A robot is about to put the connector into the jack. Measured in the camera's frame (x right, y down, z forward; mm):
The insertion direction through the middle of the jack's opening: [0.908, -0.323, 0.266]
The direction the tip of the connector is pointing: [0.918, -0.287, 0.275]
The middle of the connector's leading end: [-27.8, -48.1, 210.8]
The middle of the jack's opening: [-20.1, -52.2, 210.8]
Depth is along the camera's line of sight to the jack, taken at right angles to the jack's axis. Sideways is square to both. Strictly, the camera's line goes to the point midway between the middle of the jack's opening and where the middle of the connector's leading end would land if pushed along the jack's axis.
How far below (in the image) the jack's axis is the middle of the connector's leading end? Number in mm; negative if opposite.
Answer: 1.8
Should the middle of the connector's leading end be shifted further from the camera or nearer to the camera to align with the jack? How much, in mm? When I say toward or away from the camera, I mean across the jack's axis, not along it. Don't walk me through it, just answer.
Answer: 1.9 mm nearer
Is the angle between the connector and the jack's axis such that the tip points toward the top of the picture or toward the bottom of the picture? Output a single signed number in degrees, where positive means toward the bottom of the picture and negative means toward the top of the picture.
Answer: 2
